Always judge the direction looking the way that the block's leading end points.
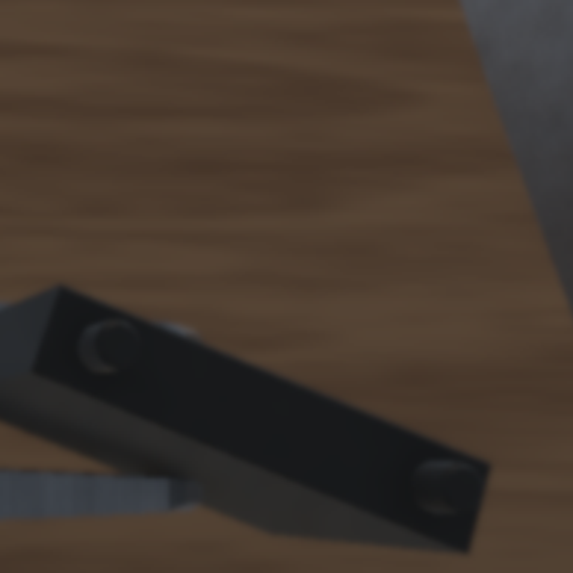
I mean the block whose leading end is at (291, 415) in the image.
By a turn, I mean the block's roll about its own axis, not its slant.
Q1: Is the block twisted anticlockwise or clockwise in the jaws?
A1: anticlockwise
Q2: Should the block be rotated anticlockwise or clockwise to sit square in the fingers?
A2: clockwise
